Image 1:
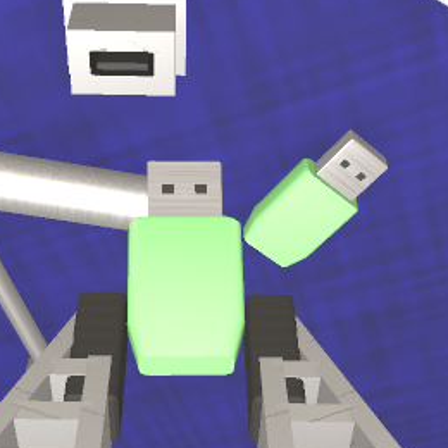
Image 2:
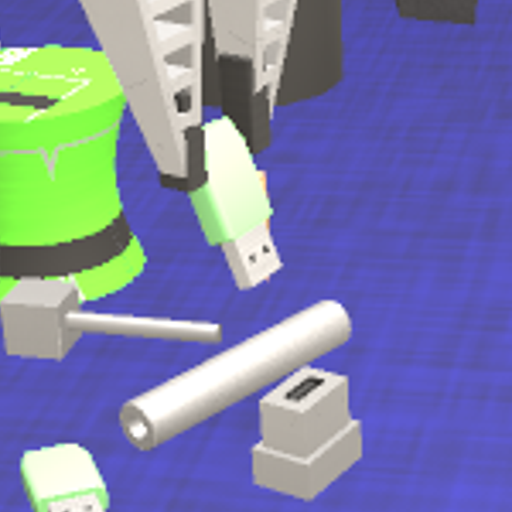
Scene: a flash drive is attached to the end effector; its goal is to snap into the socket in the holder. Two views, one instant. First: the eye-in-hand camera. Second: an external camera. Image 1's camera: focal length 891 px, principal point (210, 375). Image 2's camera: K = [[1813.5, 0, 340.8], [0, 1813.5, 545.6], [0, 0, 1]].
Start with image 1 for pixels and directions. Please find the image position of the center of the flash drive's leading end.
(184, 169)
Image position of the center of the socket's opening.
(122, 63)
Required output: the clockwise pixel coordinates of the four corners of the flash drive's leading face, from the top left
(147, 160), (221, 160), (219, 177), (148, 177)
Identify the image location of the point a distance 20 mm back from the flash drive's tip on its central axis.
(185, 273)
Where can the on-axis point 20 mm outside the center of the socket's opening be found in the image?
(115, 114)
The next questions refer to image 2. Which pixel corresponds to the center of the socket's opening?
(304, 388)
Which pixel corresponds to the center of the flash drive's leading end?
(260, 278)
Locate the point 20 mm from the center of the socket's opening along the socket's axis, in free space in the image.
(299, 315)
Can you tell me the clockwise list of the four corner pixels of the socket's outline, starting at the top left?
(281, 397), (309, 376), (325, 380), (298, 402)
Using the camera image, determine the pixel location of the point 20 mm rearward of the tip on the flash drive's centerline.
(228, 197)
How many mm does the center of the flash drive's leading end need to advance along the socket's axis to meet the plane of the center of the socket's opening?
34.3 mm
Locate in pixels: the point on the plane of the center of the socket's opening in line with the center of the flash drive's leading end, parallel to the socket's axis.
(269, 408)
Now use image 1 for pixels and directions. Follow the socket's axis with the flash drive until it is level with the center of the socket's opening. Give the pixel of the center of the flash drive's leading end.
(185, 74)
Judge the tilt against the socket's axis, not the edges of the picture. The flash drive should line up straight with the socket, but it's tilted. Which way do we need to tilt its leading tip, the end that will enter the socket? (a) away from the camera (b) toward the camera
a
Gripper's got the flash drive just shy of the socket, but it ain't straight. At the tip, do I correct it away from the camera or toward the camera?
Away
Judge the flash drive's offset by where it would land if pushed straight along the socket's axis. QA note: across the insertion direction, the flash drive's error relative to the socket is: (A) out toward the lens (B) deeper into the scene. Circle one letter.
B
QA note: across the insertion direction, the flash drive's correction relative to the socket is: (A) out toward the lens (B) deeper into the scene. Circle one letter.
A
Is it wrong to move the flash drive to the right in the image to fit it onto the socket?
Yes
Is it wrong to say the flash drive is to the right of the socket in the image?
No
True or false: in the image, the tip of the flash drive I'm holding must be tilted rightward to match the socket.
True
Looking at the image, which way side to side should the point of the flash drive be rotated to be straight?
Right
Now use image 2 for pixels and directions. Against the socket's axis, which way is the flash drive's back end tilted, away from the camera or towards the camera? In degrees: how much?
12 deg away
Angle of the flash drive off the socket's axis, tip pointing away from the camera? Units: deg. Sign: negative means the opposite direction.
-12
